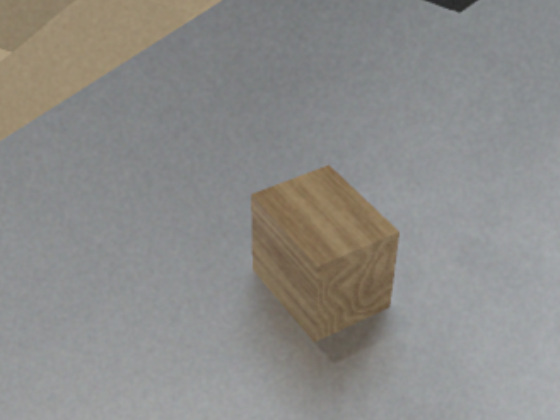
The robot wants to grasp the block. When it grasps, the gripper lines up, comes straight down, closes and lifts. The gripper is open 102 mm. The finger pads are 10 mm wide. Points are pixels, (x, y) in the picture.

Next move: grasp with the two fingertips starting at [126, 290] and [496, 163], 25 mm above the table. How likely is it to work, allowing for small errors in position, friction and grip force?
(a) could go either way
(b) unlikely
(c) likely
a
